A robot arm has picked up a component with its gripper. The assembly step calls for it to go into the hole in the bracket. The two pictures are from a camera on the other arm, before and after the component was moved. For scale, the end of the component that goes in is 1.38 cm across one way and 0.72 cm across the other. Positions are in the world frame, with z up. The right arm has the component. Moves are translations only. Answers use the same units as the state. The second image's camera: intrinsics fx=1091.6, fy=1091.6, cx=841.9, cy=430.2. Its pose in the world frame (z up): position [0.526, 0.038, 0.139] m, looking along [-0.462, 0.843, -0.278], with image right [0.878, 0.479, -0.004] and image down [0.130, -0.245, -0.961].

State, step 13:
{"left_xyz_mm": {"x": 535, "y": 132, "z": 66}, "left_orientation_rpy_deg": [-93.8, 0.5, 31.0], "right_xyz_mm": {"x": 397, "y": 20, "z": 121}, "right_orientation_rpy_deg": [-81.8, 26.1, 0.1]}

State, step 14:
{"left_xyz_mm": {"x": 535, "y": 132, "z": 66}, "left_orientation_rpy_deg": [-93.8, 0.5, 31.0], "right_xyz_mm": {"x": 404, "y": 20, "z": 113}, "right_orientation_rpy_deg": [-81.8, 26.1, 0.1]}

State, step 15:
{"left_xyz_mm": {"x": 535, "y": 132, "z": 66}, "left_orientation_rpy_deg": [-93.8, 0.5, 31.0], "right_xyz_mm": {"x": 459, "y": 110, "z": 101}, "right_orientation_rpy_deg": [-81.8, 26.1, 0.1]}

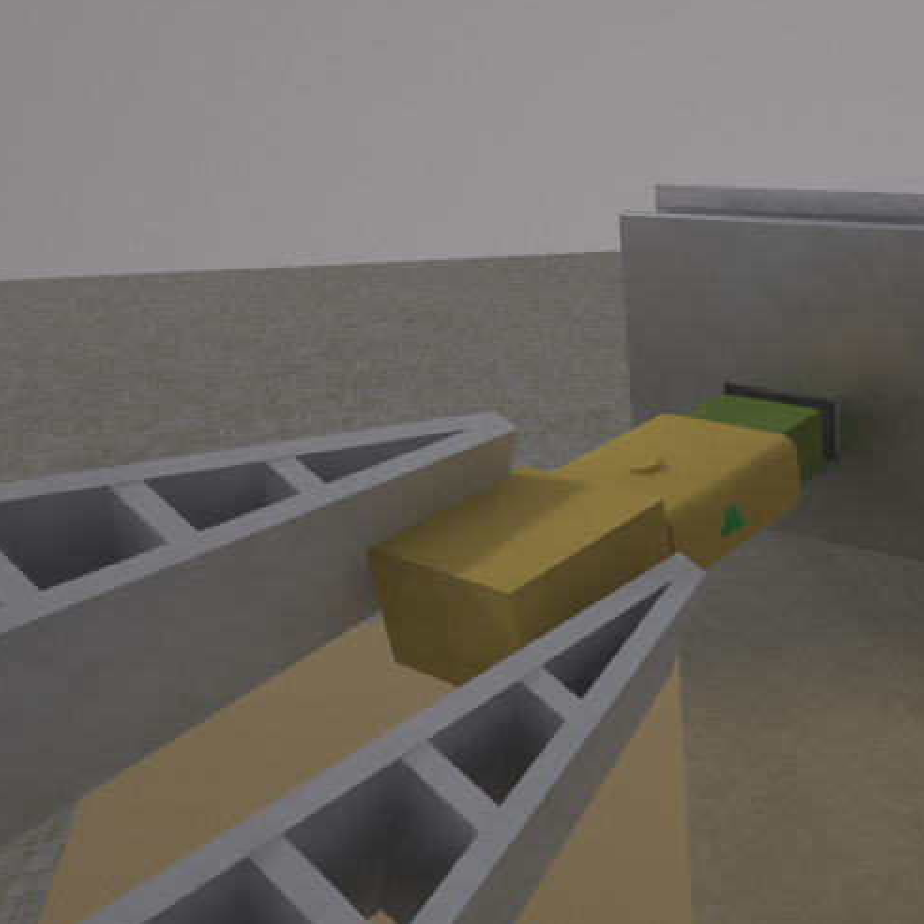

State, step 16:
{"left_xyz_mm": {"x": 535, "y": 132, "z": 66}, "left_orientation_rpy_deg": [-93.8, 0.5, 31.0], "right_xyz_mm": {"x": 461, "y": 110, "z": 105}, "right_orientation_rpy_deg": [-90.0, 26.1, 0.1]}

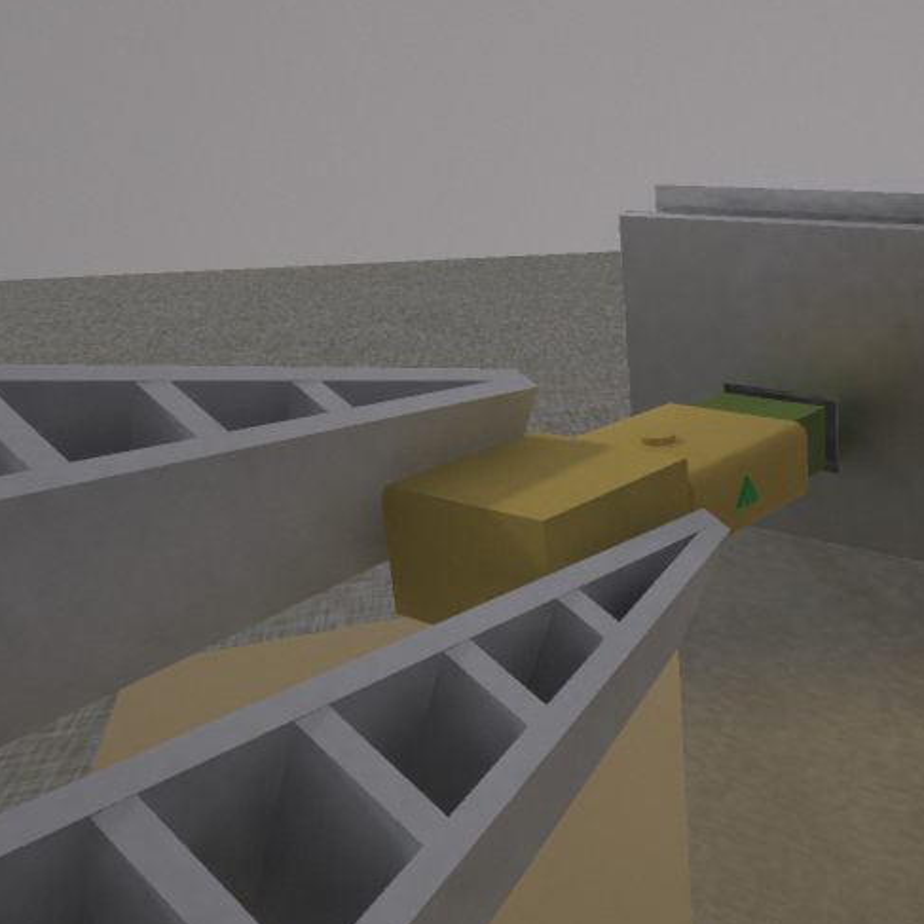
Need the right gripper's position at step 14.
{"x": 404, "y": 20, "z": 113}

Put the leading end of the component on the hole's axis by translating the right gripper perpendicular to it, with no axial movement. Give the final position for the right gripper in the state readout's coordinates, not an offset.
{"x": 461, "y": 110, "z": 105}
